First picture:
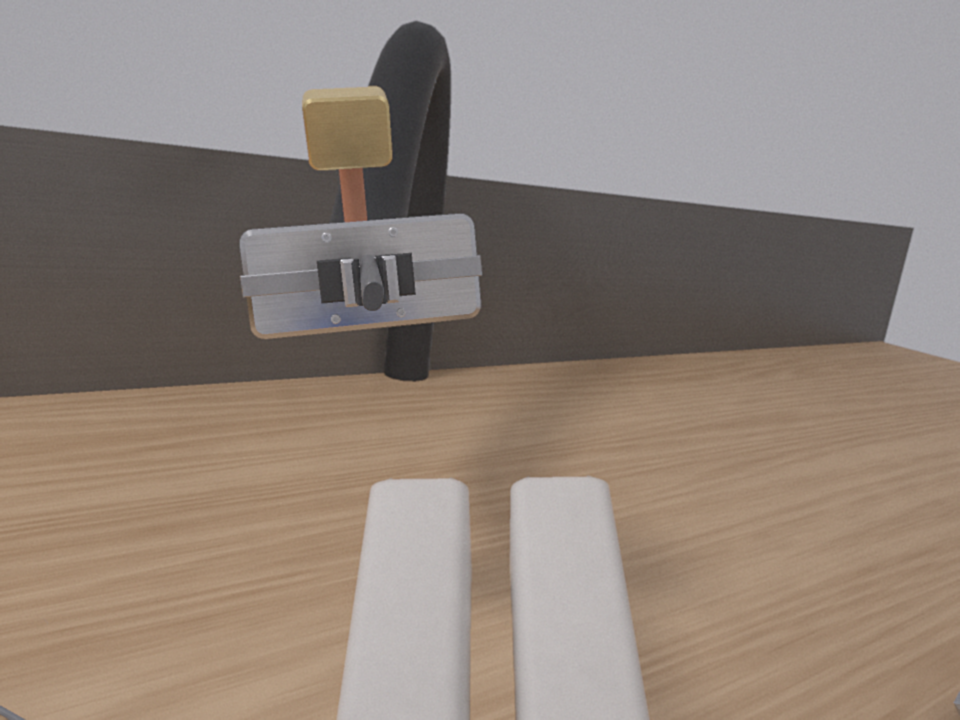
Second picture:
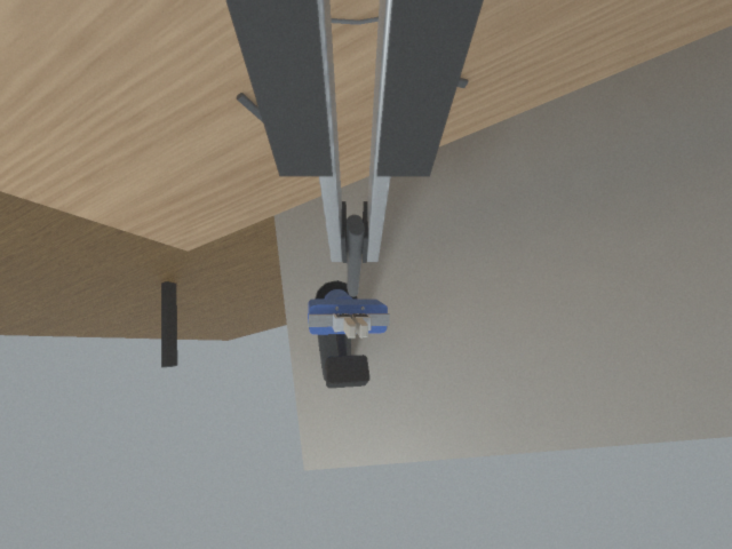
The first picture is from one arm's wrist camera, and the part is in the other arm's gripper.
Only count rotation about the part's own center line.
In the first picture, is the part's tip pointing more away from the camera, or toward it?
toward
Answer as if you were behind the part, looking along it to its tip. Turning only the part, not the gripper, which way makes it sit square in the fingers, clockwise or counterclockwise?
clockwise
